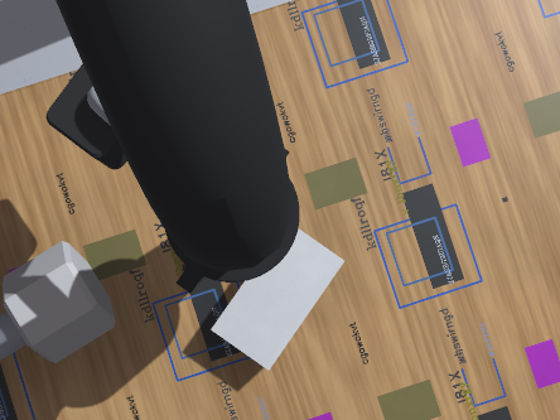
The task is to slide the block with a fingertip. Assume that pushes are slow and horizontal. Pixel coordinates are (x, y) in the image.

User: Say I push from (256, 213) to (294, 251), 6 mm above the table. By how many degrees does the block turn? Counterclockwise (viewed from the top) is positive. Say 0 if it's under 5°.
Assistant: -27
